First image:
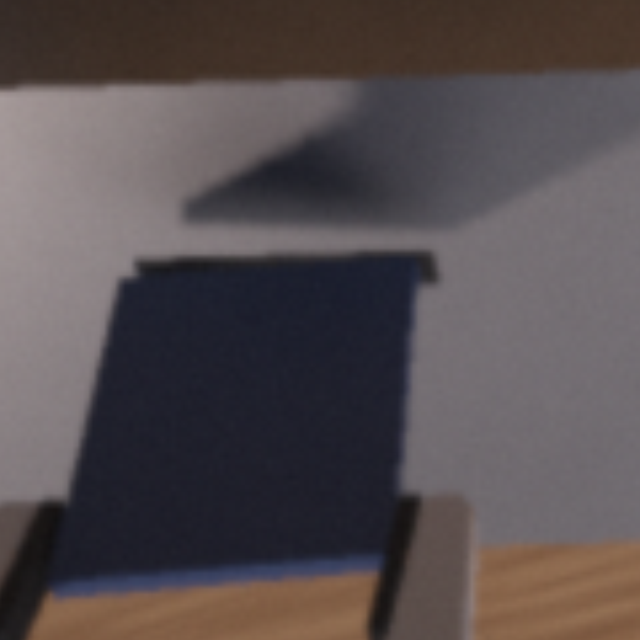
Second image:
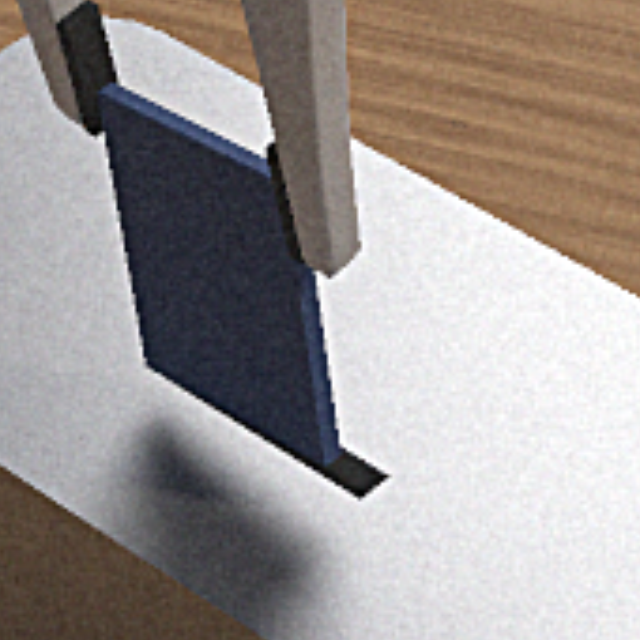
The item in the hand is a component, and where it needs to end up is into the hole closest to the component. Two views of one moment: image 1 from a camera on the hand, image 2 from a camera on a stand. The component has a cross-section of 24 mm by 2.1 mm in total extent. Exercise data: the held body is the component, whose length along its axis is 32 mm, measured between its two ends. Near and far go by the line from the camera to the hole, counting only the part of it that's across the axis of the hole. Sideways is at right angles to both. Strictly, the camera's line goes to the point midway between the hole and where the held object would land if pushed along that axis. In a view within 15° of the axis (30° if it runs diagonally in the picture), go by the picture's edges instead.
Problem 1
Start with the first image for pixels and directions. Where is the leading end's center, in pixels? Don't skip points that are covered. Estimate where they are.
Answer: (270, 273)
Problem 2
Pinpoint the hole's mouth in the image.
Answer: (285, 271)
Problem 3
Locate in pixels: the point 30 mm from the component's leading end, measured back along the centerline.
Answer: (226, 555)
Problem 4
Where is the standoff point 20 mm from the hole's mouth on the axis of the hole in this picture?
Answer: (235, 443)
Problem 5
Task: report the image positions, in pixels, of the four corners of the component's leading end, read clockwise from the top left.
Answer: (119, 275), (415, 253), (419, 272), (125, 294)
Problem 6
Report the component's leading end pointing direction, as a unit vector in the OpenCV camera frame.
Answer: [-0.11, -0.62, 0.78]
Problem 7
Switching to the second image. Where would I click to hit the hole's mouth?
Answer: (274, 425)
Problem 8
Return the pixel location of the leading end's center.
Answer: (242, 411)
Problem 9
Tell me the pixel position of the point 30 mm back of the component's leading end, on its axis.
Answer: (199, 150)
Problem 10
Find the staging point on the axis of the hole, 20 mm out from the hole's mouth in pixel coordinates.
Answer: (259, 266)
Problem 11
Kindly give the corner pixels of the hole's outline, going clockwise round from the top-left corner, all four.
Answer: (163, 375), (191, 355), (387, 476), (360, 498)
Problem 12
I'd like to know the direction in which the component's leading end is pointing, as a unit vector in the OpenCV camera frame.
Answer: [0.09, 0.80, 0.59]
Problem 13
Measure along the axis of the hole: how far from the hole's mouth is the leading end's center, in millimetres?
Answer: 4.3 mm
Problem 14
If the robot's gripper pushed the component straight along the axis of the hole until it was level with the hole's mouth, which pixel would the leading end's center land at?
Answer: (245, 444)
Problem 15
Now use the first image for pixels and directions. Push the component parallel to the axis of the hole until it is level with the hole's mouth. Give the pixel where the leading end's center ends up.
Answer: (281, 239)
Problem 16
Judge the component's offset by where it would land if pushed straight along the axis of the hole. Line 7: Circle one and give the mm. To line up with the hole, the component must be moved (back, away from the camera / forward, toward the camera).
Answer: Back, away from the camera, 3.4 mm
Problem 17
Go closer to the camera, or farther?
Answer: Farther.
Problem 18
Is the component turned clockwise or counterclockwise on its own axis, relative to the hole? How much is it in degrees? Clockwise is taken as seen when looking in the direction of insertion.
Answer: clockwise, 1°
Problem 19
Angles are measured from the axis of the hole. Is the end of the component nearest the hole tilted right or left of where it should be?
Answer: left
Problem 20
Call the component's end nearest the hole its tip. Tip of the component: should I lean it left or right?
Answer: Right.
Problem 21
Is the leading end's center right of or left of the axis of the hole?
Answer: left
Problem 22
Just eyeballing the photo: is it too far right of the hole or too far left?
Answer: It's too far left.
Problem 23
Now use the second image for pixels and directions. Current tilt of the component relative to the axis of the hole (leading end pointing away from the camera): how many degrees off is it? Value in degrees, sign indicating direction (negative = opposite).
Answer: -5
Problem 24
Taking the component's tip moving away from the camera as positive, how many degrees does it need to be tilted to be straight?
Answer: 5°
